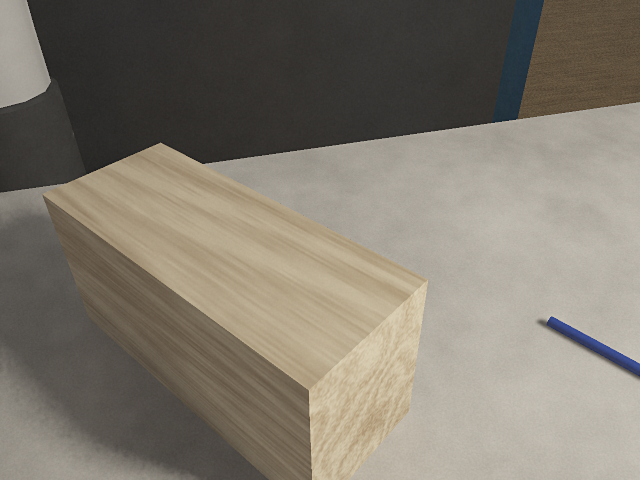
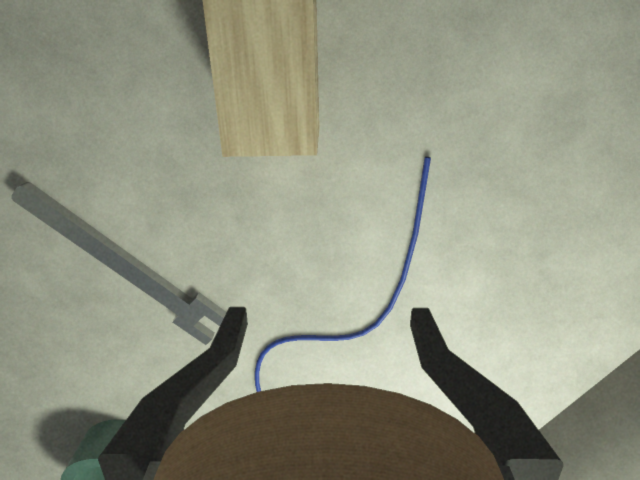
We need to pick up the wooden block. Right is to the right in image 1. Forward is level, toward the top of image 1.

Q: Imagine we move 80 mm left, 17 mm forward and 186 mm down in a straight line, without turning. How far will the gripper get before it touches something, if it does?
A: About 130 mm
